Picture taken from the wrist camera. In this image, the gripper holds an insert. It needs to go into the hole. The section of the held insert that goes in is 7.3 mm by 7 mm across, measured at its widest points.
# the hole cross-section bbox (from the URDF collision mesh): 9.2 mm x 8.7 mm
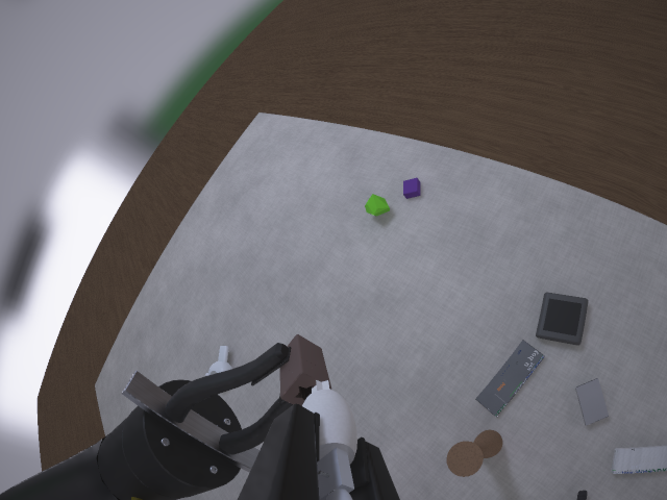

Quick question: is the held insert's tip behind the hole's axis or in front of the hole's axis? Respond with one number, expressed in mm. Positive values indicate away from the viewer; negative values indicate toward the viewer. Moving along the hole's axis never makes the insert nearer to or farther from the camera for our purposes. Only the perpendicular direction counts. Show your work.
Tip at (321, 386), hole at (306, 393)
Gap along the axis ≈ 6.6 mm
Pushed straight in, it lands at (319, 376)
Its miss has a component of 14.8 px toward the viewer
Scale that way ≈ 2.02 px/mm
Offset = 14.8 / 2.02 = 7.3 mm
=> -7.3

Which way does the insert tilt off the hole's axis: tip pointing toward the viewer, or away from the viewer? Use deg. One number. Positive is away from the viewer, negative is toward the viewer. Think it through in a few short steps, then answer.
If it were straight, the insert would be seen about 36° from end-on
It's seen about 37° from end-on
Its rear end leans 37 - 36 = 1° away from the viewer, so its tip points toward the viewer
=> -1

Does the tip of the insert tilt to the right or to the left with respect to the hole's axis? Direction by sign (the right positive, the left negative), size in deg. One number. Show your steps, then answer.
Tip at (321, 386)
30 mm back along its center line: (329, 444)
If it were straight, that would be at (333, 441)
The difference has a component of 4.9 px to the left
At about 3.34 px/mm, that's 4.9 / 3.34 = 1.5 mm
Its rear end leans asin(1.5 / 30) = 3° that way, so its tip points to the right
=> 3

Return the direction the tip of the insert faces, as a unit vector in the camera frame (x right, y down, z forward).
[-0.11, -0.25, 0.96]

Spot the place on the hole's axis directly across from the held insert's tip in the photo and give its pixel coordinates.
(307, 403)
